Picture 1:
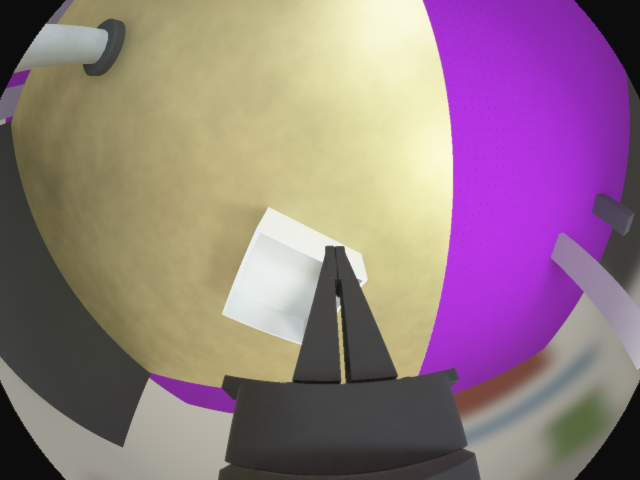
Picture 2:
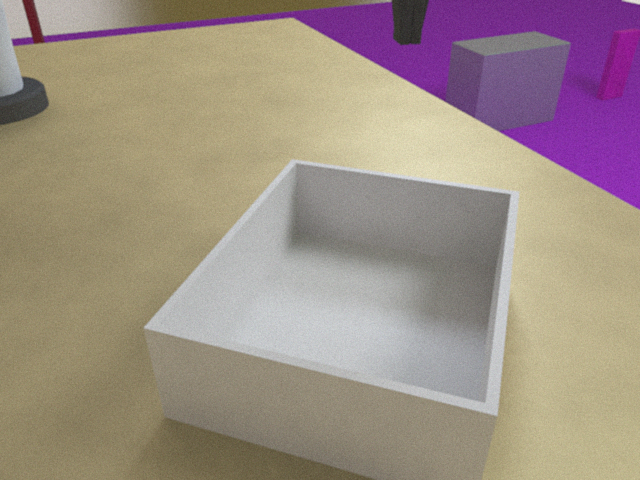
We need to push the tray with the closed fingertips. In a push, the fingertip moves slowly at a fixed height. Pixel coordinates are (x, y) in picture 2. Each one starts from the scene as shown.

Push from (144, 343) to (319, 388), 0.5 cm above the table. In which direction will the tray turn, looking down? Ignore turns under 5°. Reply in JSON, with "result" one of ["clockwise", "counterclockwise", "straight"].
{"result": "counterclockwise"}

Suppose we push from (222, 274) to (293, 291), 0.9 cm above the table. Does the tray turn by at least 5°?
No.

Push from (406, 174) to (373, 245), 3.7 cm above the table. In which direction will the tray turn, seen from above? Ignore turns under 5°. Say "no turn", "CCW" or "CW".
no turn

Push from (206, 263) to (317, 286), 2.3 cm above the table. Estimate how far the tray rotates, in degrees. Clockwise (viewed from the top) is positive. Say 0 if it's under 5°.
0

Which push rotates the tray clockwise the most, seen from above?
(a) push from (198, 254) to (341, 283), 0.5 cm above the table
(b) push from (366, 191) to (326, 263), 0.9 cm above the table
(a)
